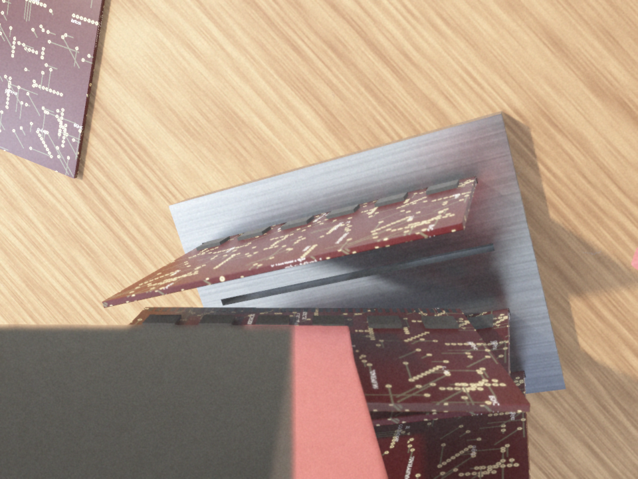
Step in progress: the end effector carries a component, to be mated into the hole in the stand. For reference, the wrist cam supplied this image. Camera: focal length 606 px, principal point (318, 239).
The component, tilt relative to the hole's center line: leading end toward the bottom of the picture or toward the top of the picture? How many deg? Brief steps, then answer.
Leading end at (302, 310)
10 mm back along its center line: (301, 321)
If it were straight, that would be at (290, 324)
The difference has a component of 3.1 px toward the top of the picture
At about 3.58 px/mm, that's 3.1 / 3.58 = 0.9 mm
Its back end leans asin(0.9 / 10) = 5° that way, so its leading end points toward the bottom of the picture
Answer: Down, 5°
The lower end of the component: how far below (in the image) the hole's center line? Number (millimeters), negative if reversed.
+4.0
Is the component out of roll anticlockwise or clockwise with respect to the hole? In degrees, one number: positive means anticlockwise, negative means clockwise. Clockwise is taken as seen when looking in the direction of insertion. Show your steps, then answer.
Across its leading end, its midline runs from (153, 309) to (452, 311)
Matched to the hole, that would run from (161, 350) to (447, 269)
So it's rolled about 17° clockwise
Answer: -17
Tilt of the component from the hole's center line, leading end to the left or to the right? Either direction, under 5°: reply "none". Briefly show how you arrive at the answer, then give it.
Leading end at (302, 310)
10 mm back along its center line: (301, 321)
If it were straight, that would be at (290, 324)
The difference has a component of 10.2 px to the right
At about 3.69 px/mm, that's 10.2 / 3.69 = 2.8 mm
Its back end leans asin(2.8 / 10) = 16° that way, so its leading end points to the left
Answer: Left
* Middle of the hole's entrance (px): (346, 277)
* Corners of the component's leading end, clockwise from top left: (153, 306), (452, 308), (451, 313), (153, 312)
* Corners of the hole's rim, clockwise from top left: (224, 298), (487, 244), (489, 251), (226, 304)
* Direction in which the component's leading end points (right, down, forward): [0.01, -0.19, 0.98]
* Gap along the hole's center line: 19.1 mm
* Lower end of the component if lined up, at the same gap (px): (329, 299)
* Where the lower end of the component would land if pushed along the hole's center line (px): (322, 287)
